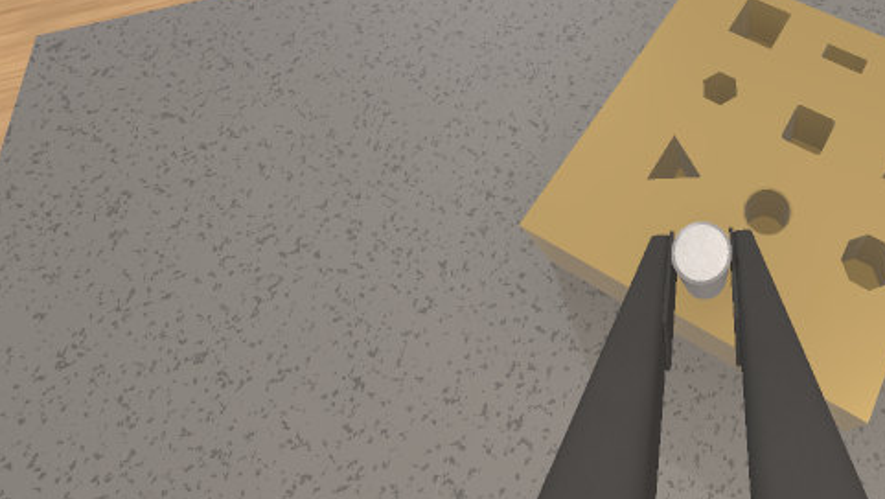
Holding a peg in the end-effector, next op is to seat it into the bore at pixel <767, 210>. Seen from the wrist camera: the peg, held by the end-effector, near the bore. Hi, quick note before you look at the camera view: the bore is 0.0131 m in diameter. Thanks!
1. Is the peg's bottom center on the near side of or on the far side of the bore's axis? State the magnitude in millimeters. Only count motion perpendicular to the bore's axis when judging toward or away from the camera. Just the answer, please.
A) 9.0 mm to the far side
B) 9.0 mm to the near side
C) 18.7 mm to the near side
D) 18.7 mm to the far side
C
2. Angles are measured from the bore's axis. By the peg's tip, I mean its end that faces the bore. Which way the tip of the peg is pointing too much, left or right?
It points too much to the left.
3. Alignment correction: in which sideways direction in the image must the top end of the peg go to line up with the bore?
Left
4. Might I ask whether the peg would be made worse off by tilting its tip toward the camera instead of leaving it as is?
No
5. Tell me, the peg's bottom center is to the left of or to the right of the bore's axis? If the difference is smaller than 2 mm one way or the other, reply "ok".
Left
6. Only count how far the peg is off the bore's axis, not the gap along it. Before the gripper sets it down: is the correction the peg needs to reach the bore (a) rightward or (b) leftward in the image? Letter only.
a
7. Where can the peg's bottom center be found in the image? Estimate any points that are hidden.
x=704, y=276
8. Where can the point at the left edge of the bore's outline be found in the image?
x=744, y=210
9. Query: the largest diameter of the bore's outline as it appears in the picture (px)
46
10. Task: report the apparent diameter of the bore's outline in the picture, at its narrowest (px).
44
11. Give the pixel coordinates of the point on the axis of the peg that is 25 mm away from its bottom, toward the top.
x=703, y=267
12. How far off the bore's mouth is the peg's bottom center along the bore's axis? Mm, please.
1.9 mm
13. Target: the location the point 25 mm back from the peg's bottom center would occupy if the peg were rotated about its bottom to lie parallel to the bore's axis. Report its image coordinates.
x=700, y=250
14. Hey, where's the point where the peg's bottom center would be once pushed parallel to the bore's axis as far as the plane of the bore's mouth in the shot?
x=705, y=278
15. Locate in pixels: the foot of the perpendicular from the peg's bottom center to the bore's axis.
x=767, y=208
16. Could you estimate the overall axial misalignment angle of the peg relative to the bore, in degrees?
9
